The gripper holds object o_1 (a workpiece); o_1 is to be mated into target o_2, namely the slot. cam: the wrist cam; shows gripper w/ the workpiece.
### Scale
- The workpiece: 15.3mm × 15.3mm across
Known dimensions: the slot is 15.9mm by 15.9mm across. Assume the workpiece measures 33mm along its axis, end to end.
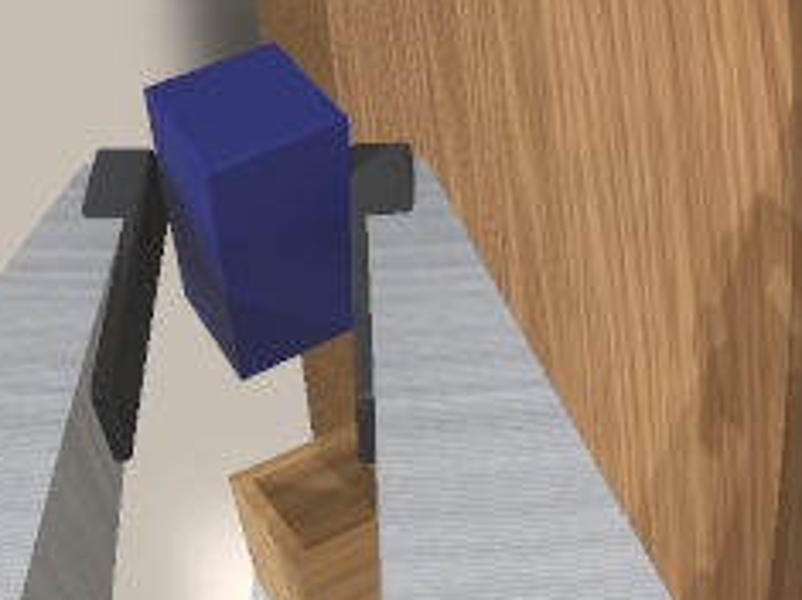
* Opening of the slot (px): (331, 490)
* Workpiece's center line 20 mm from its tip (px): (253, 195)
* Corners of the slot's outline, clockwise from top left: (252, 479), (353, 435), (414, 498), (306, 551)
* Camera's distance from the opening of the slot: 14.0 cm
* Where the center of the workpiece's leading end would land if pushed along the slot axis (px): (302, 480)
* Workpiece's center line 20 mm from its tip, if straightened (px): (242, 168)
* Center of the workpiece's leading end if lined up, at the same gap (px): (300, 322)

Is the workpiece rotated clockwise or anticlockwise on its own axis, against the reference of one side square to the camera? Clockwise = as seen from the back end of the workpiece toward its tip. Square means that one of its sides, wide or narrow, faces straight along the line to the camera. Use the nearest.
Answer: Anticlockwise

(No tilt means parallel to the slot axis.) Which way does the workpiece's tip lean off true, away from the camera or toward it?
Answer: Away

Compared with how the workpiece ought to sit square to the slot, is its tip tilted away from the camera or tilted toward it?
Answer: Away from the camera

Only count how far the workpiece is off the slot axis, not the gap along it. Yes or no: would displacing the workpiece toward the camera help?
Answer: Yes

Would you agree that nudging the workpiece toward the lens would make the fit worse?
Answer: No

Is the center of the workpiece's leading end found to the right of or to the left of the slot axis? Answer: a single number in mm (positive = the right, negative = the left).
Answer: -3.5

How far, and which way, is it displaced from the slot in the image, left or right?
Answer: 3.5 mm left

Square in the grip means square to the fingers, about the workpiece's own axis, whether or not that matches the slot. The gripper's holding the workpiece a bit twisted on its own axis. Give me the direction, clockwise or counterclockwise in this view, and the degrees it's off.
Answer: Counterclockwise, 31°

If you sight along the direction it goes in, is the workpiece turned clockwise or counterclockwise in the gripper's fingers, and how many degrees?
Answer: Counterclockwise, 31 degrees

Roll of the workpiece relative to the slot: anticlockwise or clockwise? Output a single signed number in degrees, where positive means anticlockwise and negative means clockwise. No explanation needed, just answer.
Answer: 1
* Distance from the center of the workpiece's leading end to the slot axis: 4.5 mm
